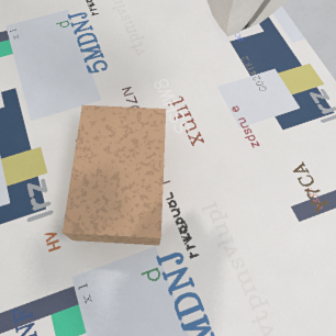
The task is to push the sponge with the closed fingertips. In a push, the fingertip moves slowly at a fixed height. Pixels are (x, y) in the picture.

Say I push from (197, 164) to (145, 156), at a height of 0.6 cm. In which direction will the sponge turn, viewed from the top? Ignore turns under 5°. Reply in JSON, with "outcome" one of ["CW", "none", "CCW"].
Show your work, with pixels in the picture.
In the picture, it goes mostly left.
The center of mass is at (119, 173). Projected to the push's height, it's at (120, 177).
The push's line passes above the center of mass.
Pushing left, above the center of mass, turns it counterclockwise.
Answer: {"outcome": "CCW"}
